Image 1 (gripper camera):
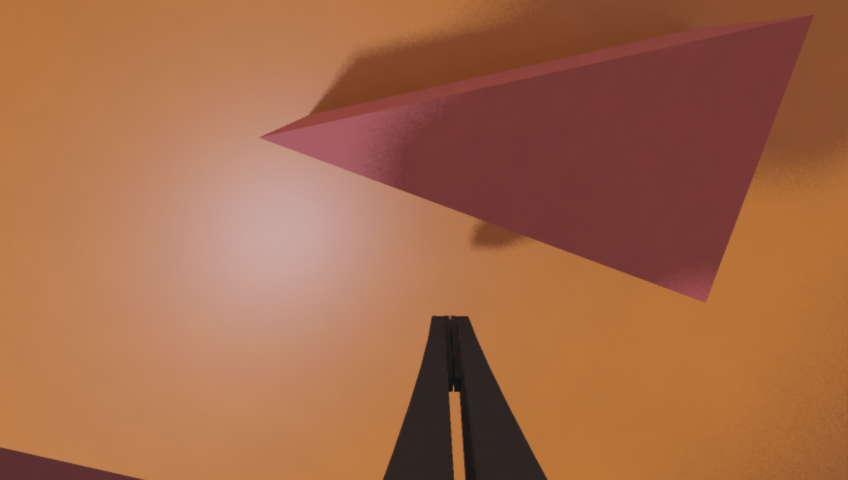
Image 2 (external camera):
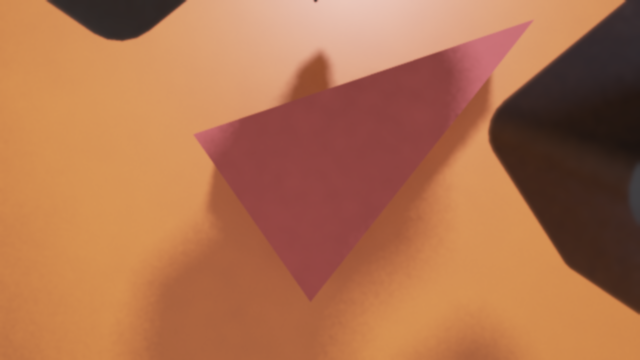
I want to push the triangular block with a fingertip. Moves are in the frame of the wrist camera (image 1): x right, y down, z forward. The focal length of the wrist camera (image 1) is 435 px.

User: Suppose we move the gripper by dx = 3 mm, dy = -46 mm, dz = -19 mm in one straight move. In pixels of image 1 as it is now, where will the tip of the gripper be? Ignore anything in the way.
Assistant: [468, 121]

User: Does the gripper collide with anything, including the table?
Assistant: Yes.

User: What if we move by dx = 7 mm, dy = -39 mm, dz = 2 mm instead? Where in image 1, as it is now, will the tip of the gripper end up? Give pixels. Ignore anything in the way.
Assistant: [474, 170]
